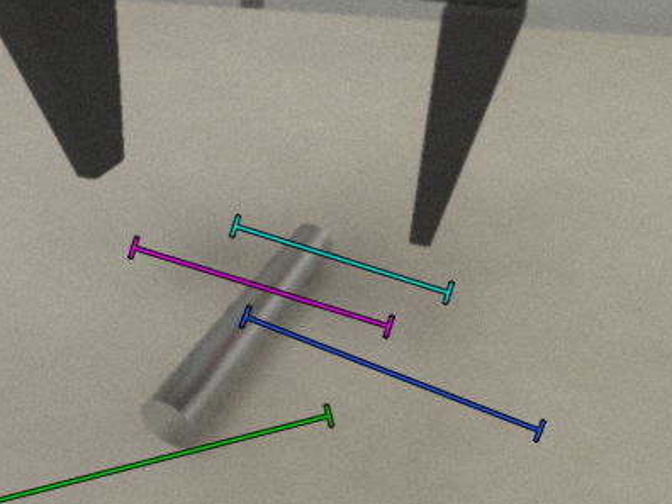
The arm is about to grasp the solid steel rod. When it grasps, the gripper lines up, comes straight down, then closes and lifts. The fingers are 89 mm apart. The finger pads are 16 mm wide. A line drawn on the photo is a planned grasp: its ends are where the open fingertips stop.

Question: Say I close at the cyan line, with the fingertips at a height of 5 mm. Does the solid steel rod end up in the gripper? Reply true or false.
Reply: true
